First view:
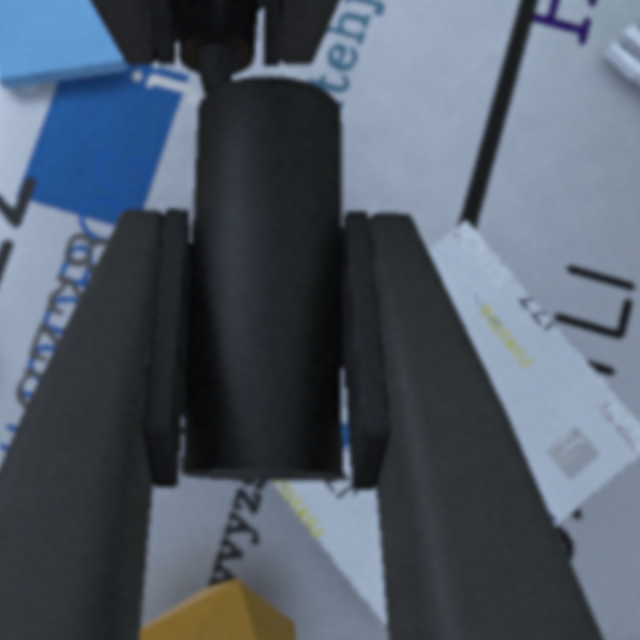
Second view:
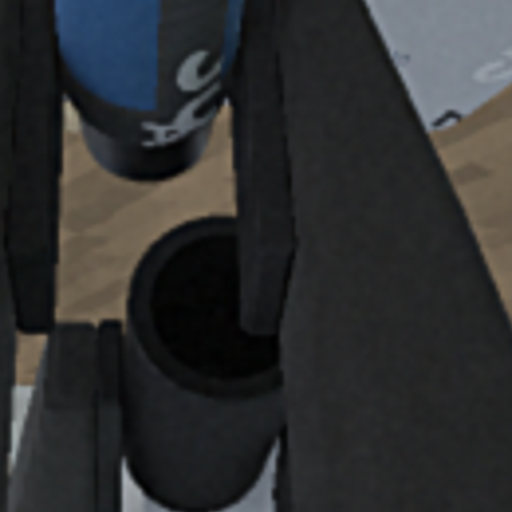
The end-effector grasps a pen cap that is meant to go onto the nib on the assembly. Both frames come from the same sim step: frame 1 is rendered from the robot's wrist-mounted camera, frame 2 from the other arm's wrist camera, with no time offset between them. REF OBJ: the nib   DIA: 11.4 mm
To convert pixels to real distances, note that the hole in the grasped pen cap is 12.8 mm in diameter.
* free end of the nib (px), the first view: (215, 91)
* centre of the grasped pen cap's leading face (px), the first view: (269, 112)
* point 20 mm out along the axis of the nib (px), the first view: (214, 237)
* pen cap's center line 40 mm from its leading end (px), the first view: (262, 460)
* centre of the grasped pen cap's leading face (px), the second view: (226, 304)
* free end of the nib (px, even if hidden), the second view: (146, 153)
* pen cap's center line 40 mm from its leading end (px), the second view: (195, 434)
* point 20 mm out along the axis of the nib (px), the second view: (144, 249)
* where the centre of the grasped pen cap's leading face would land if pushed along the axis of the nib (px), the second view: (233, 267)
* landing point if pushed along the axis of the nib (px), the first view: (269, 49)
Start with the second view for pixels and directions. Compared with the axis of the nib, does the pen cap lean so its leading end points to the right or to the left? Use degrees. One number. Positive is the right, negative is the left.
+1.2
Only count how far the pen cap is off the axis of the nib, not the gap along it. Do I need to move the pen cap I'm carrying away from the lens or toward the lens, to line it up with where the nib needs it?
I need to move it away from the lens.
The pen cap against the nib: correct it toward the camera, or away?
away
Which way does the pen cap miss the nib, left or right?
right
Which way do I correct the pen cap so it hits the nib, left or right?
left
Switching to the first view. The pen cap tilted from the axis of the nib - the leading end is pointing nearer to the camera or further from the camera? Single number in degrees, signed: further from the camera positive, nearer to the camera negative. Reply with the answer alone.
+0.6
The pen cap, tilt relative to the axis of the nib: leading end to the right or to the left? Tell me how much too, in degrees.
right, 1.3°
